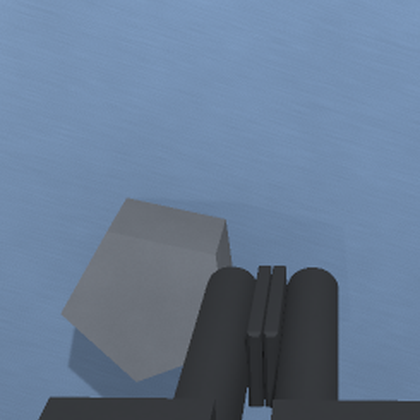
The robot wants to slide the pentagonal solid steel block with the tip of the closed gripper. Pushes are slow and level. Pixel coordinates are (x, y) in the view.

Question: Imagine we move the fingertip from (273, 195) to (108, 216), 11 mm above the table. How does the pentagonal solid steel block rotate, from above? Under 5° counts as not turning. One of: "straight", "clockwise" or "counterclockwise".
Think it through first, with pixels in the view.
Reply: In the view, it goes mostly left.
The center of mass is at (157, 287). Projected to the push's height, it's at (160, 281).
The push's line passes above the center of mass.
Pushing left, above the center of mass, turns it counterclockwise.
Answer: counterclockwise
